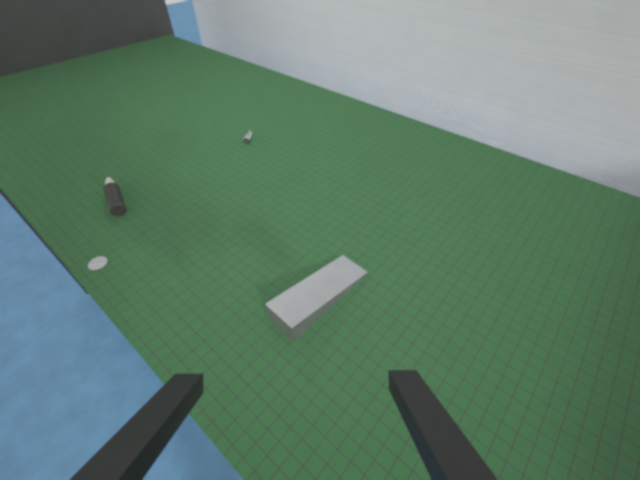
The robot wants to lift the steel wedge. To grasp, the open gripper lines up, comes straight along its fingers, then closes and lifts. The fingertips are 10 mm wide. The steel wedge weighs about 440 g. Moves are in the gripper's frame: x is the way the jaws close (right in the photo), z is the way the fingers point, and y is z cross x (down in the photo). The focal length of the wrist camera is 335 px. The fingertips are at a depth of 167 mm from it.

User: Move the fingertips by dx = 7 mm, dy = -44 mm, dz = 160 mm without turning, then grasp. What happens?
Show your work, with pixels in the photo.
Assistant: Open fingertips: [265, 264] and [359, 263]
Their height above the table: 34 mm
Way in: clear.
Between the pads: nothing. They close 17 mm to the side of it.
Answer: The fingers miss it, and close on air.
